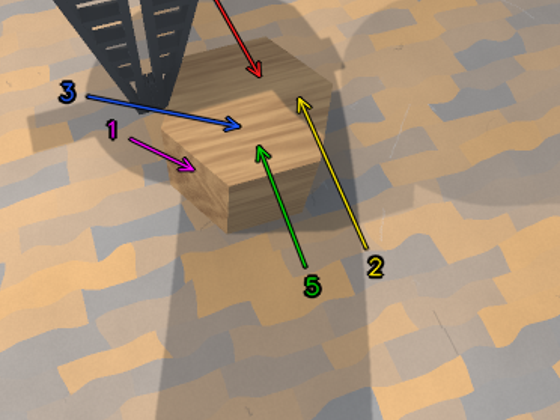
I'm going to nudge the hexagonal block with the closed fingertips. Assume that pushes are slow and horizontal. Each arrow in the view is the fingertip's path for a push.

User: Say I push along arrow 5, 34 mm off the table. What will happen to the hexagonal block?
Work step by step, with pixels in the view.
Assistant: The push goes from [305, 266] to [259, 147].
In the view, it goes mostly up.
The center of mass is at [245, 137]. Projected to the push's height, it's at [247, 115].
The push's line passes through the center of mass.
Pushing up, through the center of mass, slides it with almost no turn.
Answer: It slides along with almost no turn.
